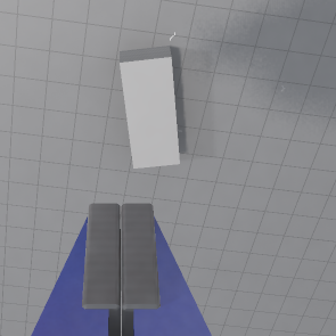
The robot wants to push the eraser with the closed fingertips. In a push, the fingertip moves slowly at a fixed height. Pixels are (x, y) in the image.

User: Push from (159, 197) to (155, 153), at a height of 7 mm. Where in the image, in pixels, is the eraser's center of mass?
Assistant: (150, 109)

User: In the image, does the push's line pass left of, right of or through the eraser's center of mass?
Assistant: Through it

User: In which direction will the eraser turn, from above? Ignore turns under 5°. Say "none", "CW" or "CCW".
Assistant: none
